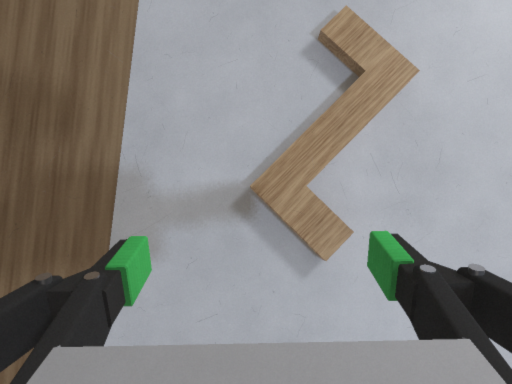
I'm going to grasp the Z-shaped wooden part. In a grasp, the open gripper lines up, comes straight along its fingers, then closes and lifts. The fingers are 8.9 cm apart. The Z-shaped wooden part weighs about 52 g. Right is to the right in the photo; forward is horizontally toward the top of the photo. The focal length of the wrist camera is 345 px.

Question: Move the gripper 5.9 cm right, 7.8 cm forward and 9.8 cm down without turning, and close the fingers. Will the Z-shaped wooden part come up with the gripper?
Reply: No.

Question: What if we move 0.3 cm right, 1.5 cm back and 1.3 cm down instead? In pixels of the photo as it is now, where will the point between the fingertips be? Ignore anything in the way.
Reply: (264, 285)

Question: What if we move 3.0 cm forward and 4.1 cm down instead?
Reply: (258, 192)
